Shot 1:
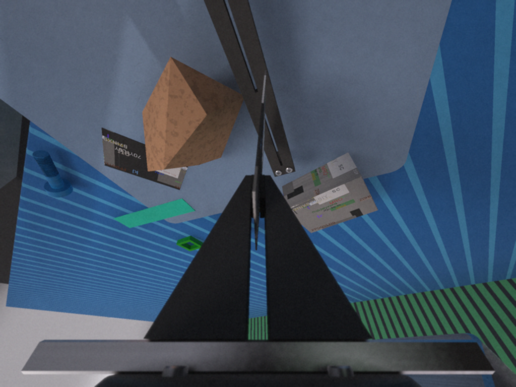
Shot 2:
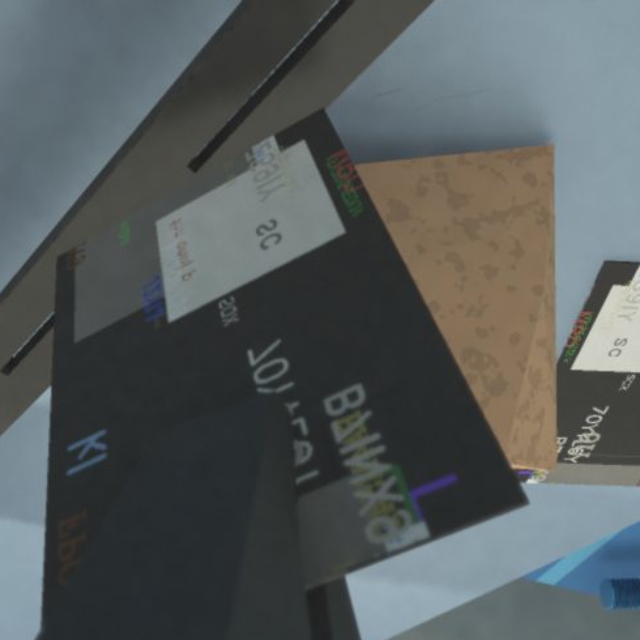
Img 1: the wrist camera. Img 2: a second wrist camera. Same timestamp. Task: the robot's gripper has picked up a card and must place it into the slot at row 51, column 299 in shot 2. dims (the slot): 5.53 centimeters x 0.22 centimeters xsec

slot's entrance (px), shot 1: (273, 141)
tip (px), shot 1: (264, 114)
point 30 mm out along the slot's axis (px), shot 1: (275, 163)
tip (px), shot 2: (184, 187)
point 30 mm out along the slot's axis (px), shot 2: (312, 129)
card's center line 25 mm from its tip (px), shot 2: (198, 265)
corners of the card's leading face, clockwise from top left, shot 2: (63, 252), (315, 110), (317, 115), (65, 256)
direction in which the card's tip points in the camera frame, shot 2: [-0.14, -0.74, 0.66]
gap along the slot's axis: 8.5 mm
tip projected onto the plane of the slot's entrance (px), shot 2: (186, 165)
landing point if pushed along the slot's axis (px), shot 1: (264, 109)

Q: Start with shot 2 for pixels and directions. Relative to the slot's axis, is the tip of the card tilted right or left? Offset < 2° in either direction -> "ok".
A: left

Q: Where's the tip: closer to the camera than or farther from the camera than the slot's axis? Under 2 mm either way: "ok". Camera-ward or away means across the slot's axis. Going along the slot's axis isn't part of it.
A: farther

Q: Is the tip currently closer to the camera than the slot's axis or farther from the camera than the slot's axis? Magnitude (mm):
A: 18.9 mm farther

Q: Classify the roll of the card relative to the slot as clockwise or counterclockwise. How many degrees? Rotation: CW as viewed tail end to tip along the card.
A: 20° clockwise

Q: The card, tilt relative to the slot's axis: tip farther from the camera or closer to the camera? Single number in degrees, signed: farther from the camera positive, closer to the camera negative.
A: 0

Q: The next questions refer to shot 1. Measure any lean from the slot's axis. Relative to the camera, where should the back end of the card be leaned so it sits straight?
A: Toward the camera
